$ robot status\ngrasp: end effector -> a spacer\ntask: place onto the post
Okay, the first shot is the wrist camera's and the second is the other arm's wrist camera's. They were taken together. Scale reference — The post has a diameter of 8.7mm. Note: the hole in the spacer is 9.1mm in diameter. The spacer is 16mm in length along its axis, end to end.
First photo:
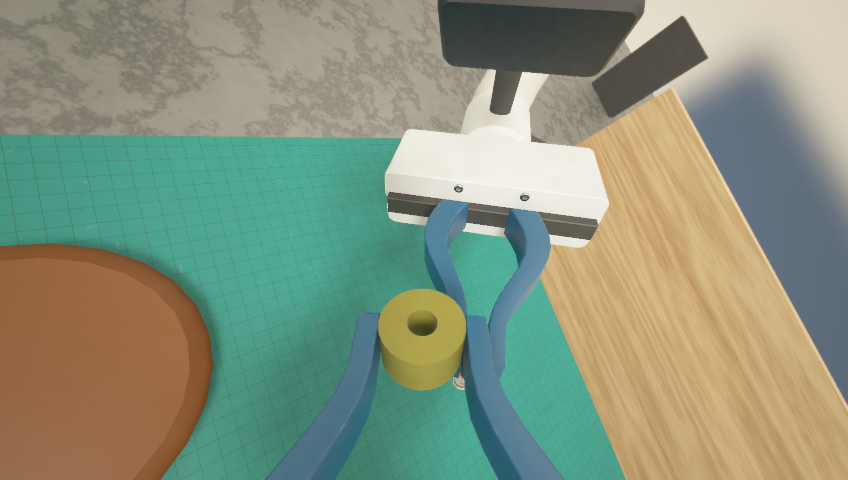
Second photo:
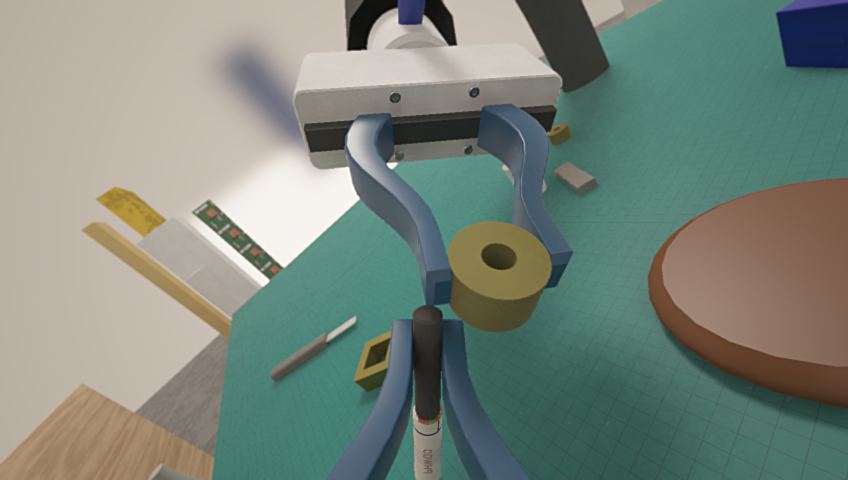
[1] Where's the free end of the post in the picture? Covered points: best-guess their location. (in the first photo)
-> [476, 352]

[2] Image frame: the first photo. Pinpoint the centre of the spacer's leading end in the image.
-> [421, 350]

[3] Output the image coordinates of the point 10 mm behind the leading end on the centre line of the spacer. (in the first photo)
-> [422, 333]

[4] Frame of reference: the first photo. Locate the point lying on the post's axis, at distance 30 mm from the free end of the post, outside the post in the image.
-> [487, 331]

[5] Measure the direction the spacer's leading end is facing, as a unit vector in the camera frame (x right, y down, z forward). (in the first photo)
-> [-0.03, 0.76, 0.65]

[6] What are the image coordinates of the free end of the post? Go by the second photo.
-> [427, 312]

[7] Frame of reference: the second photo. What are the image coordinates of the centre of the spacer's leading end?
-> [490, 291]

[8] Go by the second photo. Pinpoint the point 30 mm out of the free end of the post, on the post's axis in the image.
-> [427, 214]

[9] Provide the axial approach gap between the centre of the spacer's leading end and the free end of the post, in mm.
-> 4.6 mm

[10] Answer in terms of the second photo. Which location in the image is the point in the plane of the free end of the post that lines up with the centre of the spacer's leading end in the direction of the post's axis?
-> [488, 304]

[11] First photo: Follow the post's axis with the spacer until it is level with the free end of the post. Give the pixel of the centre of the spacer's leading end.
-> [422, 353]

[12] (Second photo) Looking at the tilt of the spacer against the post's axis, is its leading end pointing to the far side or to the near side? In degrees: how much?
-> far side, 20°

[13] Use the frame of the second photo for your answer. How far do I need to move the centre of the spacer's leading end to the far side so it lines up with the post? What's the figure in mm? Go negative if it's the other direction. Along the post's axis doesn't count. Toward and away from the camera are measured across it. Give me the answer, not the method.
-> -5.8

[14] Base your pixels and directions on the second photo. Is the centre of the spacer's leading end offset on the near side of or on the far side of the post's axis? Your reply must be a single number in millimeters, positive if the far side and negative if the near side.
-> +5.8

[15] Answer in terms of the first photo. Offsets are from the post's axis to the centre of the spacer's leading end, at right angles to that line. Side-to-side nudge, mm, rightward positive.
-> 18.5 mm
